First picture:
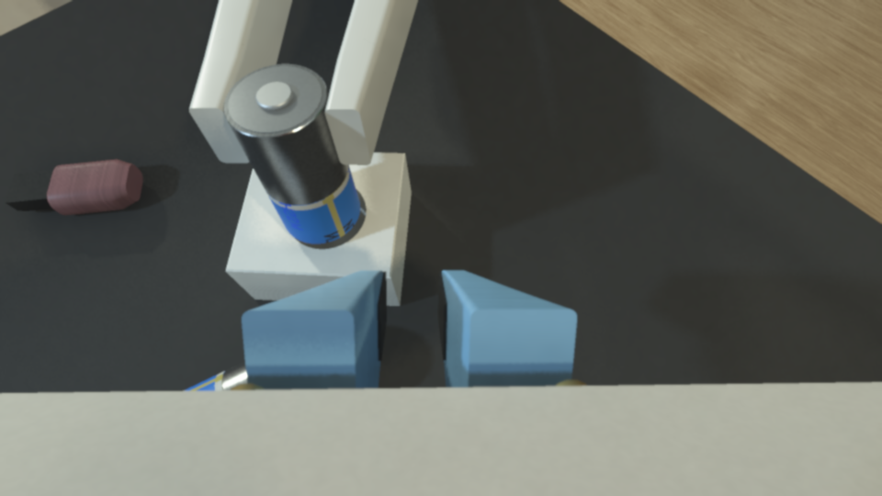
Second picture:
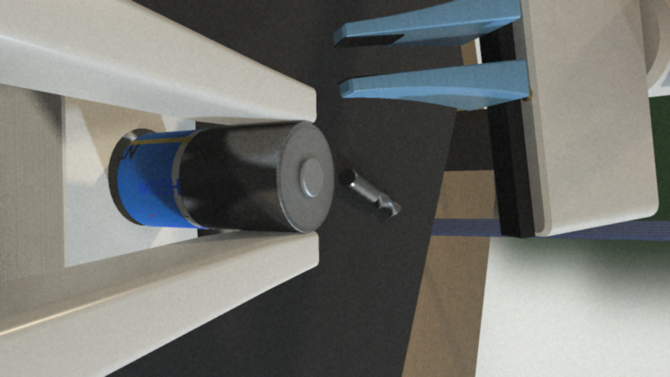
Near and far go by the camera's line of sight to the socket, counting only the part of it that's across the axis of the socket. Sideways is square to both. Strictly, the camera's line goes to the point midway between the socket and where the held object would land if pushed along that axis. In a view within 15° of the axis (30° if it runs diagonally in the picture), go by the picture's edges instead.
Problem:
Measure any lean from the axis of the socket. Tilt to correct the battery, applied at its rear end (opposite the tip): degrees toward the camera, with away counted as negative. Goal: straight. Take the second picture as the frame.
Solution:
-5°
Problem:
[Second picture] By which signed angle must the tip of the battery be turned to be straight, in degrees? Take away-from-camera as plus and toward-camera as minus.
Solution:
-5°
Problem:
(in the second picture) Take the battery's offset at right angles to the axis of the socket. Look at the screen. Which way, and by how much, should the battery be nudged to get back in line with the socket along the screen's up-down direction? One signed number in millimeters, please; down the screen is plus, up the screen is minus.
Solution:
-1 mm
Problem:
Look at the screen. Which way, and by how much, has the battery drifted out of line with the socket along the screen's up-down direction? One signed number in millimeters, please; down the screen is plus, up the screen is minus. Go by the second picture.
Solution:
+1 mm
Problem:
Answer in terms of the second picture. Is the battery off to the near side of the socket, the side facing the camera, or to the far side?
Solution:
far
